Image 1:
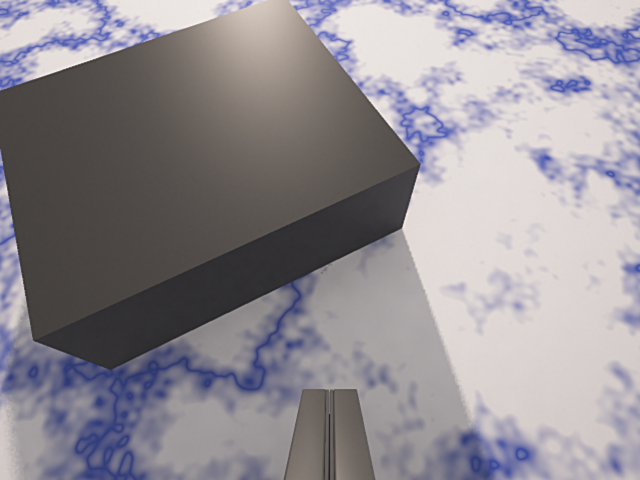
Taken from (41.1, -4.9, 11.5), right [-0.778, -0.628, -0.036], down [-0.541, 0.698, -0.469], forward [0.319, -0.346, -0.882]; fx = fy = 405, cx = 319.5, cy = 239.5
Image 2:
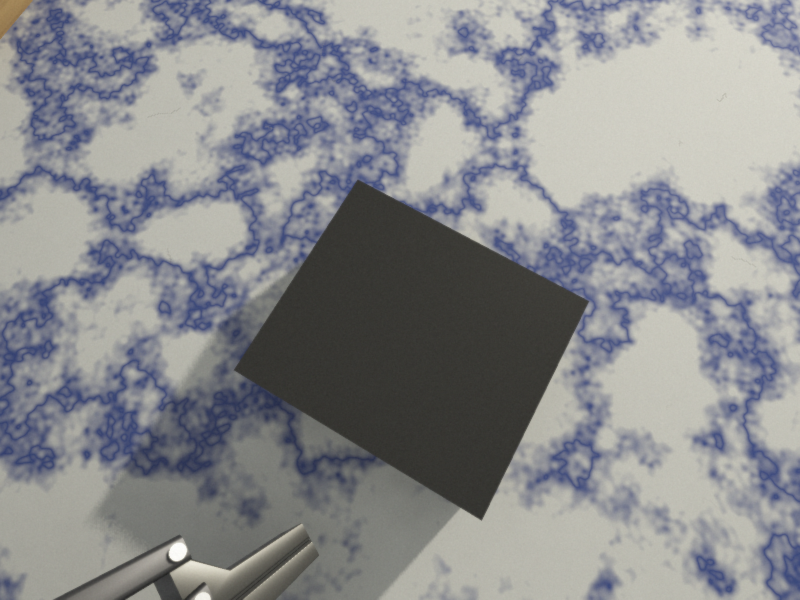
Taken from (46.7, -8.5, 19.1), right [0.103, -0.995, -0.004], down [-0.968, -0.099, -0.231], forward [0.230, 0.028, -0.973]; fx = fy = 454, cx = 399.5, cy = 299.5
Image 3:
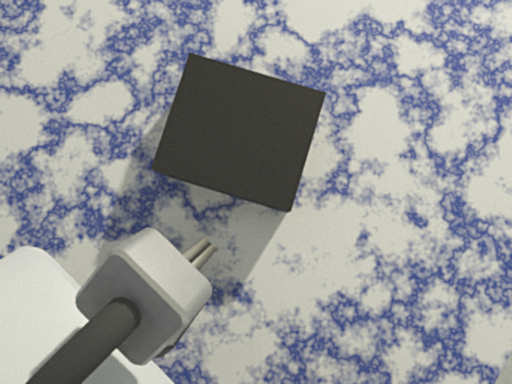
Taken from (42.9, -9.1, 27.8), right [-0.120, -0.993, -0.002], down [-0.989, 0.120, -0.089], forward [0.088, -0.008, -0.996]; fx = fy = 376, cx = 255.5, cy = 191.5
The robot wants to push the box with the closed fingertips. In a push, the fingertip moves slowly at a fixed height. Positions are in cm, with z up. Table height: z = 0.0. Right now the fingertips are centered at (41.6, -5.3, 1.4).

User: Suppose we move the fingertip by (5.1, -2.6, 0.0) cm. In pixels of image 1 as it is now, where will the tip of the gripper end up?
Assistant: (247, 228)

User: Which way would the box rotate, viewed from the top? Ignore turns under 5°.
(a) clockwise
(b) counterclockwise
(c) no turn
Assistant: c
